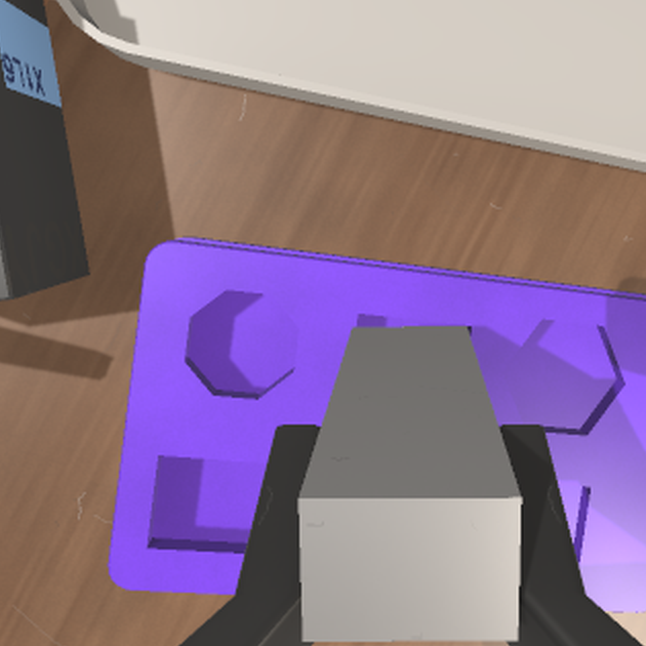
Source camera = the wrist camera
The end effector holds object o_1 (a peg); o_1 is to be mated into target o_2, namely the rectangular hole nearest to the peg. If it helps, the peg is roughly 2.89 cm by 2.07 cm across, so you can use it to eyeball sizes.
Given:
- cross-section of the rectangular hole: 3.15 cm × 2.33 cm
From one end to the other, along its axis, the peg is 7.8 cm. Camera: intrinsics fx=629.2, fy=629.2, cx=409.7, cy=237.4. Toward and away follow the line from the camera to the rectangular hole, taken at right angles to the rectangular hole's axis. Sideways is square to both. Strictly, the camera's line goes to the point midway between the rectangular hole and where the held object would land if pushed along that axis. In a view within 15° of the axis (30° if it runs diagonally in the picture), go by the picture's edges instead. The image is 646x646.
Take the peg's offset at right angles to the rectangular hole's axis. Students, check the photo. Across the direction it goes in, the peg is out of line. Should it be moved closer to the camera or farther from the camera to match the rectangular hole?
Farther

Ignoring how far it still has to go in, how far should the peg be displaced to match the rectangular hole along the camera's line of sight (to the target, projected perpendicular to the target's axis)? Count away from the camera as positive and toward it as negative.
+2 mm

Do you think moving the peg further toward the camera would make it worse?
Yes

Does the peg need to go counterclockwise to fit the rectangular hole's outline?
No

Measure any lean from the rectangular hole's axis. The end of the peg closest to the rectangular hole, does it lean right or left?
It leans right.

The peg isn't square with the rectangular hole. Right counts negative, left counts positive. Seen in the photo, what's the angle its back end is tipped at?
10°

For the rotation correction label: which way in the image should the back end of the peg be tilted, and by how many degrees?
Right, 10°
